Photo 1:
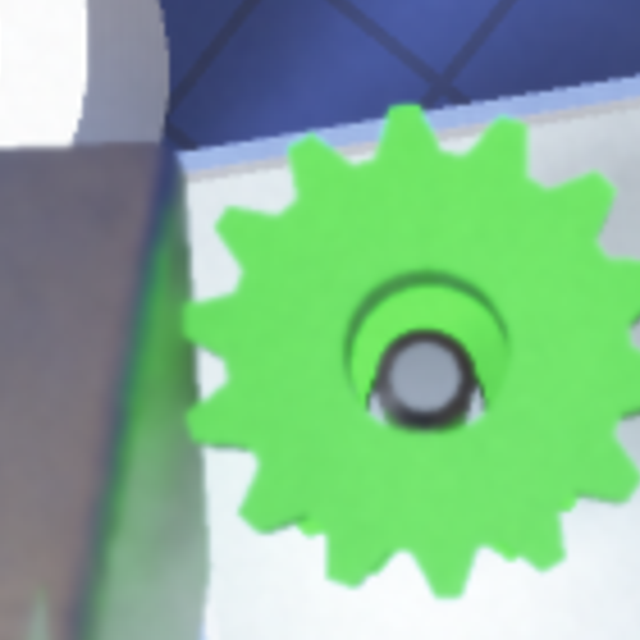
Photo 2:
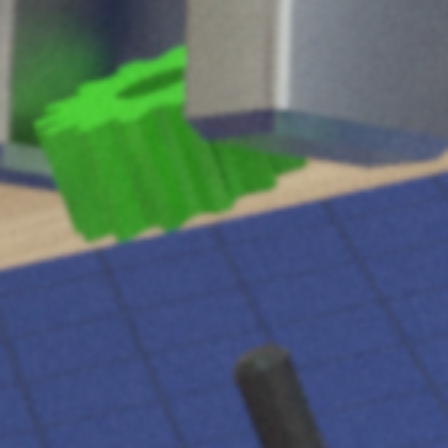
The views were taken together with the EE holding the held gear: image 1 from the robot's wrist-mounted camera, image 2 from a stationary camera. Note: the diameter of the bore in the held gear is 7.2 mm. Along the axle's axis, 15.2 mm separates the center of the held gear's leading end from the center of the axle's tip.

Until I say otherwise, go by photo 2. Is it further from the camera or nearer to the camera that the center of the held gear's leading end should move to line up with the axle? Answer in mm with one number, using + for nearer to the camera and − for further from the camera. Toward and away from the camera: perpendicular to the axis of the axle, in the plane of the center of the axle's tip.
0.4
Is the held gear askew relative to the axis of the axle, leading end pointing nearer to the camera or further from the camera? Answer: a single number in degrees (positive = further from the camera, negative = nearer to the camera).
1
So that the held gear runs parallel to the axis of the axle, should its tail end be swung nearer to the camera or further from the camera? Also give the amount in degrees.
further, 1 deg
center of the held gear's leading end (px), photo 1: (430, 365)
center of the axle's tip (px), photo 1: (425, 376)
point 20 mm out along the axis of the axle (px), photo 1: (424, 351)
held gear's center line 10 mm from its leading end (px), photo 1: (426, 351)
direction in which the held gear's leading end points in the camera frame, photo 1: [0.09, 0.08, 0.99]
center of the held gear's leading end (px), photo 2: (195, 191)
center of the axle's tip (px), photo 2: (256, 352)
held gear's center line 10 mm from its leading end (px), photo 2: (156, 84)
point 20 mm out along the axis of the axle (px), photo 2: (175, 141)
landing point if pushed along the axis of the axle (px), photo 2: (257, 351)
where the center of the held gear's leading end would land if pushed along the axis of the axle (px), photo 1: (430, 383)
